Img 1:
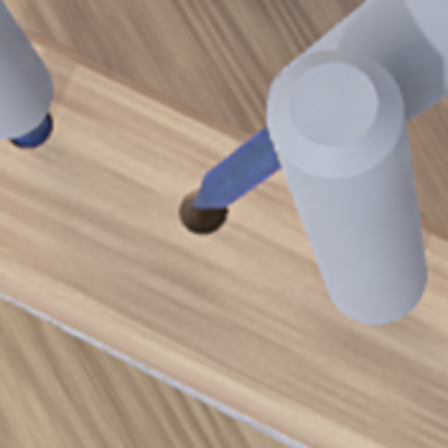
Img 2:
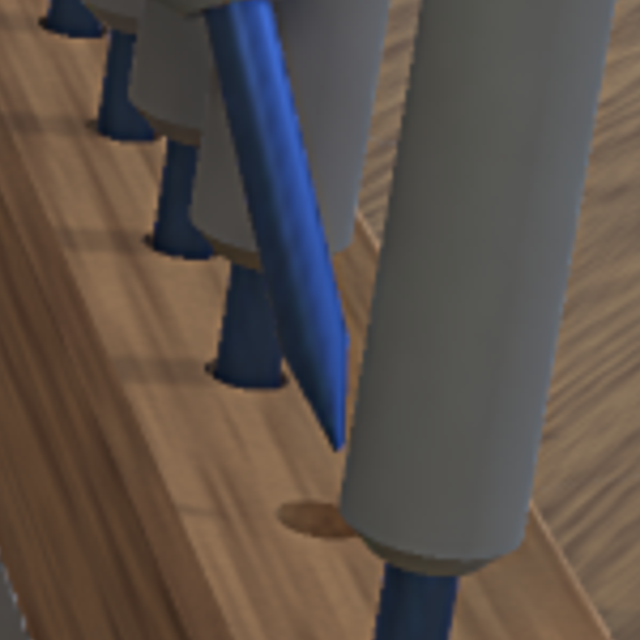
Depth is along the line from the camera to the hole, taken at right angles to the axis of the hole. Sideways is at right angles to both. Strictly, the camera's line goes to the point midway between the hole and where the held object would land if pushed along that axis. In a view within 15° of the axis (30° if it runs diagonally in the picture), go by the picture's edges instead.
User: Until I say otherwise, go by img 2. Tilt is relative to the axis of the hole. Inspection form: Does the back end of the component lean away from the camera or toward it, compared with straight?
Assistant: The back end leans 23° away from the camera.
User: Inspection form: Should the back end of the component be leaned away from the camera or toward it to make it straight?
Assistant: The back end should be leaned 23° toward the camera.
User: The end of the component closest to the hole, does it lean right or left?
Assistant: It leans right.
